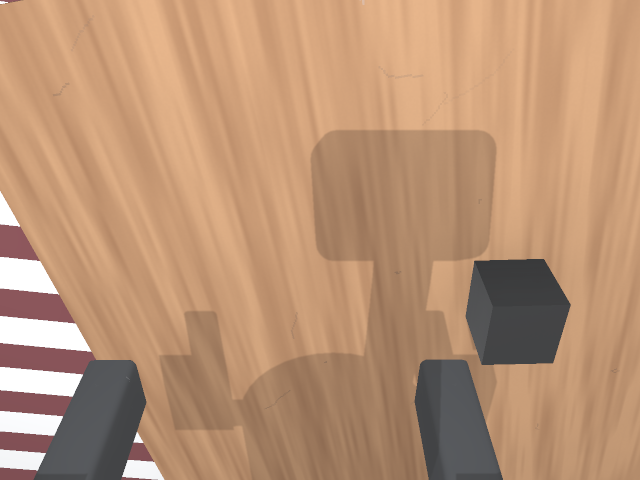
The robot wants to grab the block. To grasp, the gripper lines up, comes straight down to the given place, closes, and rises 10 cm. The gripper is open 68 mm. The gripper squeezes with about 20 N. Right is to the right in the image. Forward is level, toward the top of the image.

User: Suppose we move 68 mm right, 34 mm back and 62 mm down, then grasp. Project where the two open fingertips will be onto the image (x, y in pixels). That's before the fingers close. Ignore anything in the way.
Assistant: [381, 314] and [560, 313]

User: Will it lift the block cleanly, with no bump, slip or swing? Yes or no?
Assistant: Yes

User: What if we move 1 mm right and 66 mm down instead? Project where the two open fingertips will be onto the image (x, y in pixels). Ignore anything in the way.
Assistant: [197, 234] and [391, 234]
